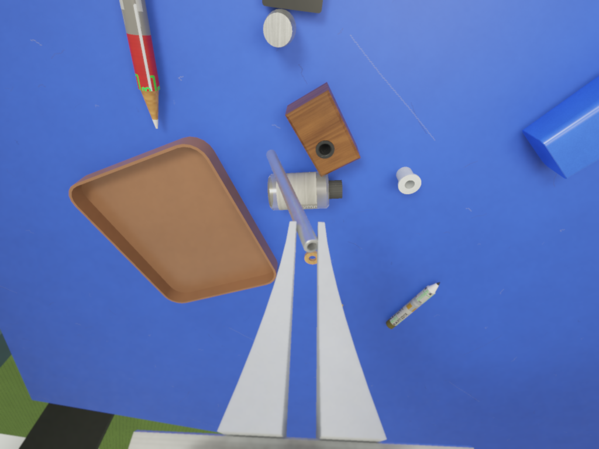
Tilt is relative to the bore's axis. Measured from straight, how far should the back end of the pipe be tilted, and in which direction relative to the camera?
2.0°, away from the camera
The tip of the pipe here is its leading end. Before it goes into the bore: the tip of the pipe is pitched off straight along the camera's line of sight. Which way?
Away from the lens
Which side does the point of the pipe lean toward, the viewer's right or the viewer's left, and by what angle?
The viewer's left, 16.5°
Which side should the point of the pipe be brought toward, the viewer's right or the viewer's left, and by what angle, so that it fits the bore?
The viewer's right, 16.5°
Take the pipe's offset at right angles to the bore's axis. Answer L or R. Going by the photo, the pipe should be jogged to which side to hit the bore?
R
